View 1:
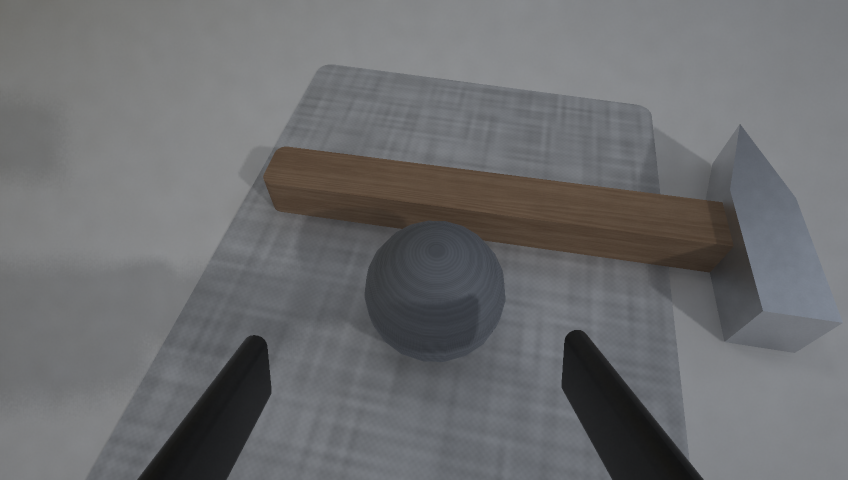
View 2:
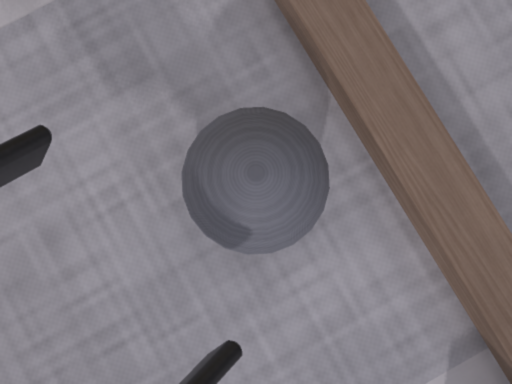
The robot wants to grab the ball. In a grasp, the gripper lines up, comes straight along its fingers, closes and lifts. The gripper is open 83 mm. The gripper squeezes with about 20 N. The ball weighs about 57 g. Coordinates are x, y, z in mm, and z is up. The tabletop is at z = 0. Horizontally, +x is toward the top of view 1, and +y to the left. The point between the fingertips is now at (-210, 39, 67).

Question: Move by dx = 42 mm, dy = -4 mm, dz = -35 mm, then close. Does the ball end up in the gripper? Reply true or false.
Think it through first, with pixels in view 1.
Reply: Open fingertips: (322, 297) and (532, 294)
Their height above the table: 32 mm
Way in: clear.
The fingers overlap it by 23 mm from their tips.
Width at the pads: 53 mm
Once gripped, the pads press on it about 20° from head-on.
Weight: about 57 g
Center of mass: (434, 290)
The pads can hold that.
Answer: true

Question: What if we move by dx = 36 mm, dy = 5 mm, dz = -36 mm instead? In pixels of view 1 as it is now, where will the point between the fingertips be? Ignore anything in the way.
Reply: (405, 309)

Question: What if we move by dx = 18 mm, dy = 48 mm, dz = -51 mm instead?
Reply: (296, 369)

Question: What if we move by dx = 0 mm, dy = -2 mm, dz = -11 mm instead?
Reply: (424, 375)

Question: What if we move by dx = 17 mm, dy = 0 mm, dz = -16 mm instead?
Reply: (417, 333)
